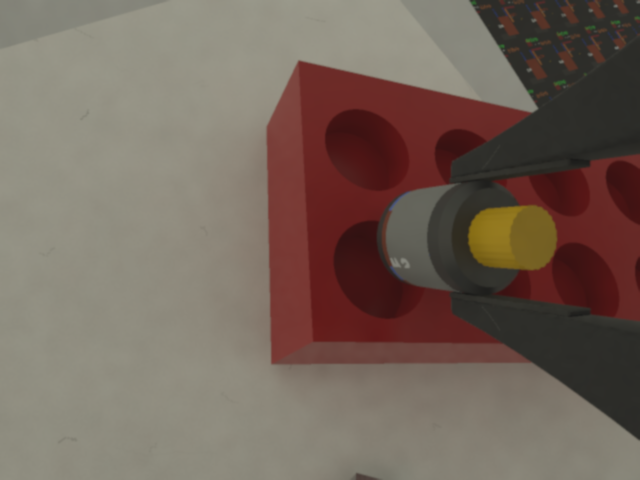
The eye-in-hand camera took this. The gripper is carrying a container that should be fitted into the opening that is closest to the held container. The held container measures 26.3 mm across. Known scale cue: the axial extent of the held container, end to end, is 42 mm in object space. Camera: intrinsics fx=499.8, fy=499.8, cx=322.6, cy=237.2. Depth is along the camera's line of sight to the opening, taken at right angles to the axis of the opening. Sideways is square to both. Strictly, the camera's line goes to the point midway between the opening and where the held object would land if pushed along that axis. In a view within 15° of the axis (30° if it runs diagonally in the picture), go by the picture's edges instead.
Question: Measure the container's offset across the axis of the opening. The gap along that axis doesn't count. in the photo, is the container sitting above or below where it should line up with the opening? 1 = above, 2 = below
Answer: 1
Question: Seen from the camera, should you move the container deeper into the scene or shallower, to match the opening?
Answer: Shallower
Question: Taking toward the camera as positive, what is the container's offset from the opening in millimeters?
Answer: -9.7 mm
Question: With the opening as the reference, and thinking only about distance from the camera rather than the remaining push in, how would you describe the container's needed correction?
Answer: Closer to the camera
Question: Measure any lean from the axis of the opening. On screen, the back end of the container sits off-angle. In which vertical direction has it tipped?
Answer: Down
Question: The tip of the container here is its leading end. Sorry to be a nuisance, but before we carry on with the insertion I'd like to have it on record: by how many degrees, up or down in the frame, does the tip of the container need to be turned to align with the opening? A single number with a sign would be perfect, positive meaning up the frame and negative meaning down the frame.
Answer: -19°
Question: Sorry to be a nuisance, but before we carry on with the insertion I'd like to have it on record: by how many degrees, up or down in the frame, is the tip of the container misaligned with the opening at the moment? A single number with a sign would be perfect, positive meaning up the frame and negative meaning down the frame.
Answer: +19°
